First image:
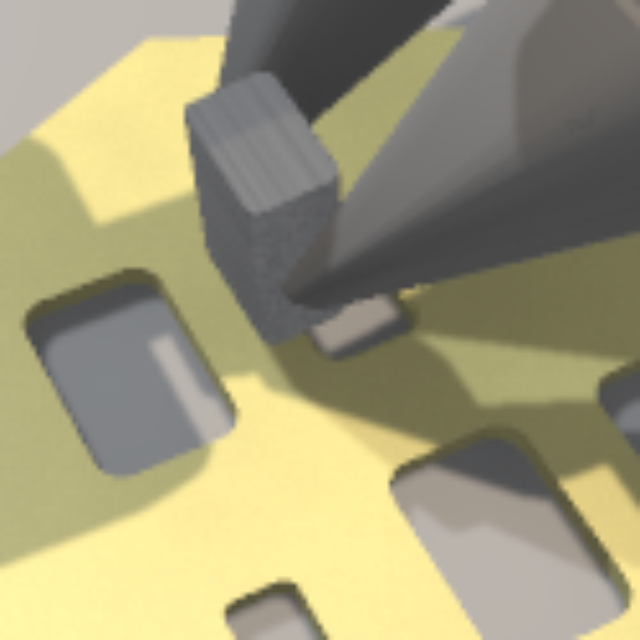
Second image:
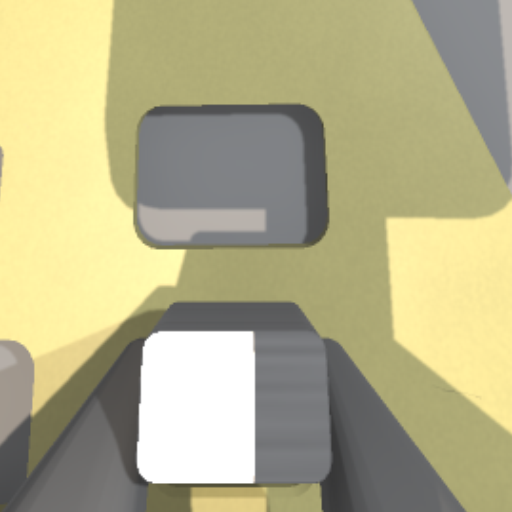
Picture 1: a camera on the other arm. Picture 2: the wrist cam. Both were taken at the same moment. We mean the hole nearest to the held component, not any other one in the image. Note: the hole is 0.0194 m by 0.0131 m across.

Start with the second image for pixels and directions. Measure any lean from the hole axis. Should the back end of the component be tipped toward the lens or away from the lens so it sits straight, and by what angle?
Away from the lens, 7°
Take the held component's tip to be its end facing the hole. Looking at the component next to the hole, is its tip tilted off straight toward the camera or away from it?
Its tip is tilted off away from the camera.
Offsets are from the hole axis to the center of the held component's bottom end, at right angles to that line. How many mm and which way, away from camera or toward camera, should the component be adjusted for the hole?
9.0 mm away from the camera.
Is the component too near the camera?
Yes
